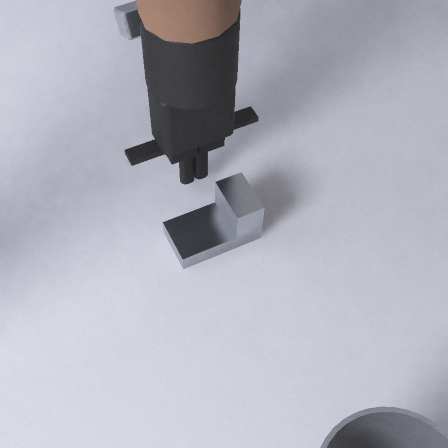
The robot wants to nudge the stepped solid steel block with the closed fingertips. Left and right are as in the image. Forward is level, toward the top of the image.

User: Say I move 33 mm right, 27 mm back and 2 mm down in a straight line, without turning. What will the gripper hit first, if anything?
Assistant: The stepped solid steel block
